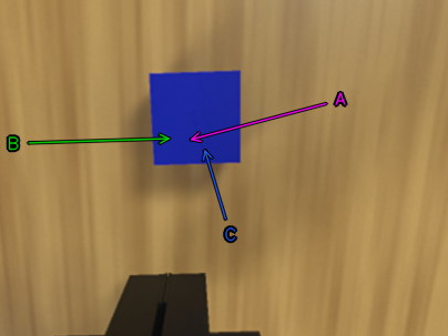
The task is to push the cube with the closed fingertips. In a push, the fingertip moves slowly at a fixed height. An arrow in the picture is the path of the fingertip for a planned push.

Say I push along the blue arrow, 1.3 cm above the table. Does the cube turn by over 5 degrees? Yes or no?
No
